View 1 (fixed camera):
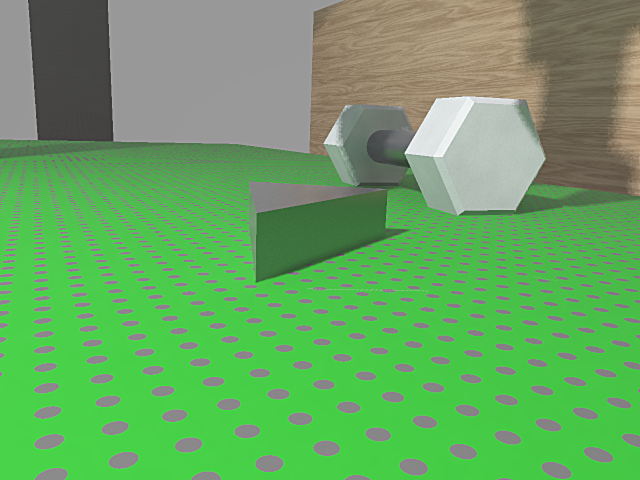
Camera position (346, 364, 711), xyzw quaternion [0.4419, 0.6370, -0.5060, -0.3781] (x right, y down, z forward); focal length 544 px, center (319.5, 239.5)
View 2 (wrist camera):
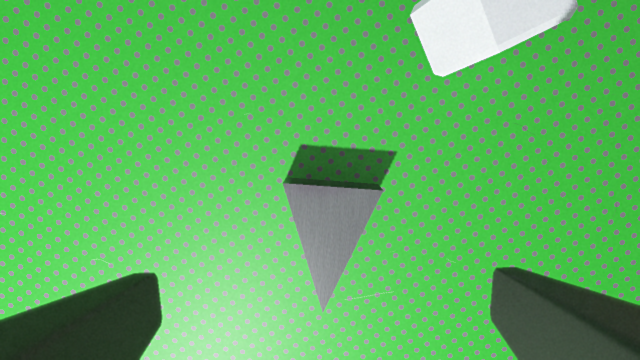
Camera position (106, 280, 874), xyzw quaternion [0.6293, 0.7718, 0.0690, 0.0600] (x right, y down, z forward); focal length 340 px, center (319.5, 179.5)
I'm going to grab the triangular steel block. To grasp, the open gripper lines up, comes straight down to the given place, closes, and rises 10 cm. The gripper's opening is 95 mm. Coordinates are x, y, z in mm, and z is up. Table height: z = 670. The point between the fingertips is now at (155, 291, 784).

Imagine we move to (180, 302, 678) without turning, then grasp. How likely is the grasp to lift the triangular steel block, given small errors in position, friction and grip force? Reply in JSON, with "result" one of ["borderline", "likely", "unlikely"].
{"result": "borderline"}

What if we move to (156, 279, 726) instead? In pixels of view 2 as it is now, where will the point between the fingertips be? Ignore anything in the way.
(298, 226)

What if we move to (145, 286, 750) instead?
(317, 224)

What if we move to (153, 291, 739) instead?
(324, 236)

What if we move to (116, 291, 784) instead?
(354, 164)

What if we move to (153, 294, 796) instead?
(340, 316)

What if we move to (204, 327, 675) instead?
(364, 287)

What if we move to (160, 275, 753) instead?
(279, 258)
